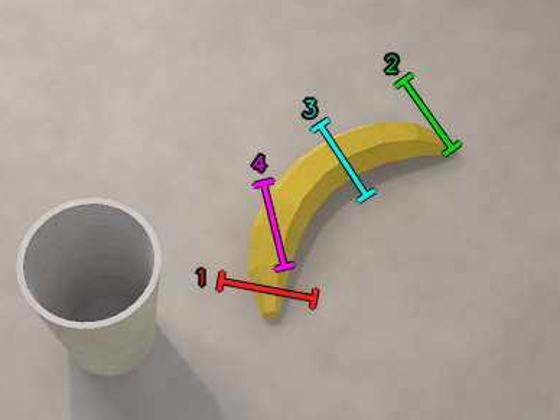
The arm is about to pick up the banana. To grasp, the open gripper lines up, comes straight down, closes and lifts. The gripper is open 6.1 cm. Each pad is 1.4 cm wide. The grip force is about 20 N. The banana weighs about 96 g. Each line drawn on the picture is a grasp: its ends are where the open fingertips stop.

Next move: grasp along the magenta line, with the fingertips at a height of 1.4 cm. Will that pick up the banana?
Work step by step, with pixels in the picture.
Open fingertips: (263, 183) and (284, 266)
Way in: a finger hits the banana at (279, 263).
Answer: No
